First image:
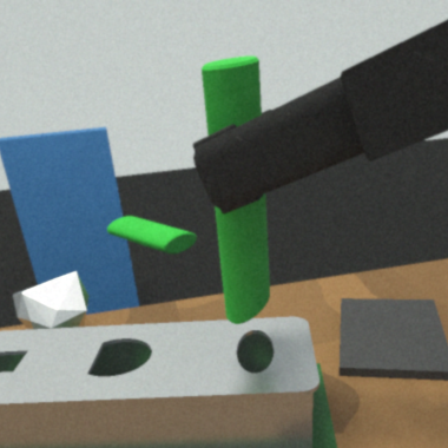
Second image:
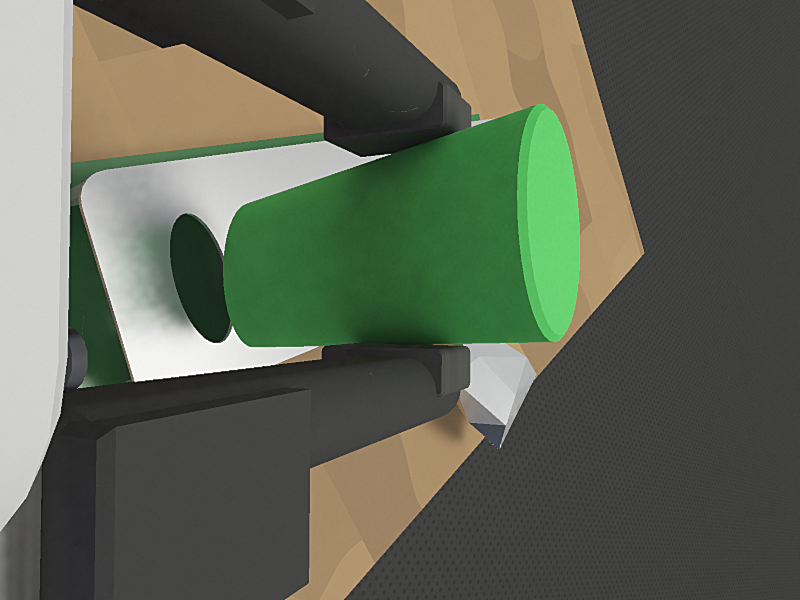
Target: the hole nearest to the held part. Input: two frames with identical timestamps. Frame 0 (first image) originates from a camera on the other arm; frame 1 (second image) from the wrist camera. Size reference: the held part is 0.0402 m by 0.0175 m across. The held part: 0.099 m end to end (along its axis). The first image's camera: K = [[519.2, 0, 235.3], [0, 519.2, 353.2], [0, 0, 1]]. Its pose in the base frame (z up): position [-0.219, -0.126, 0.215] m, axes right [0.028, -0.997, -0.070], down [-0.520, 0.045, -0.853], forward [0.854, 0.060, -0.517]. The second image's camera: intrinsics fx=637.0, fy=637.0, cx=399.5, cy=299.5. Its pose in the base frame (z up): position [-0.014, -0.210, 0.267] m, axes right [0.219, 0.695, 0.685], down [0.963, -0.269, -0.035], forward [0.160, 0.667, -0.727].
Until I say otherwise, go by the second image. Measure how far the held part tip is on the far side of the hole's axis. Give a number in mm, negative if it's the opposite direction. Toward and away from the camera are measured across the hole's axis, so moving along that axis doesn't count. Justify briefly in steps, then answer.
The second image: leading end at (250, 275), hole at (203, 279)
The first image: leading end at (248, 304), hole at (255, 350)
Let g be the gap along the axis, d the offset away from the second image's camera, and s the offset downward in the second image
s ≈ 0.6 mm
In the second image it looks 12.5 mm out along the axis: 0.44 g + 0.9 d = 12.5
In the first image it looks 21.4 mm out along the axis: 0.86 g + 0.08 d + 0.51 s = 21.4
Solving: g = 24.3 mm, d = 2.0 mm
=> 2.0
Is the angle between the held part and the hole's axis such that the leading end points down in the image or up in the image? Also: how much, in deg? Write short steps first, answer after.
Leading end at (250, 275)
50 mm back along its center line: (365, 254)
If it were straight, that would be at (366, 261)
The difference has a component of 6.4 px up in the image
At about 4.53 px/mm, that's 6.4 / 4.53 = 1.4 mm
Its rear end leans asin(1.4 / 50) = 2° that way, so its leading end points down in the image
=> 2° down
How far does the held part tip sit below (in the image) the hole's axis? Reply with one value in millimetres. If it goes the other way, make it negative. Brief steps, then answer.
Leading end at (250, 275), hole at (203, 279)
Gap along the axis ≈ 24.4 mm
Pushed straight in, it lands at (209, 280)
Its miss has a component of 1.8 px down in the image
Scale that way ≈ 3.28 px/mm
Offset = 1.8 / 3.28 = 0.5 mm
=> 0.5
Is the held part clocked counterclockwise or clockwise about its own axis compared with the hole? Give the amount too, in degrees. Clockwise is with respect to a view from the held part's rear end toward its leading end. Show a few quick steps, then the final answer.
Across its leading end, its midline runs from (248, 209) to (251, 341)
Matched to the hole, that would run from (231, 210) to (267, 338)
So it's rolled about 17° clockwise
=> 17° clockwise
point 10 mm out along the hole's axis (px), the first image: (254, 332)
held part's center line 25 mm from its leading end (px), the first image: (245, 253)
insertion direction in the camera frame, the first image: [0.07, 0.85, 0.52]
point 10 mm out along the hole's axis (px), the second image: (218, 277)
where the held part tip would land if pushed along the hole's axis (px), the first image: (251, 349)
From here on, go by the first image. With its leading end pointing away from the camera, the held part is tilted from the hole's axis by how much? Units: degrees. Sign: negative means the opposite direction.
2
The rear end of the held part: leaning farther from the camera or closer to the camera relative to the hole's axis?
closer
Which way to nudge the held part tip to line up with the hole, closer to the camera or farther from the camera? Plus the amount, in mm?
0.8 mm closer
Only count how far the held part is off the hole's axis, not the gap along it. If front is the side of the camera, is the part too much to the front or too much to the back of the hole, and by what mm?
Too much to the back, 0.8 mm.
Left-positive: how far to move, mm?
-1.7 mm
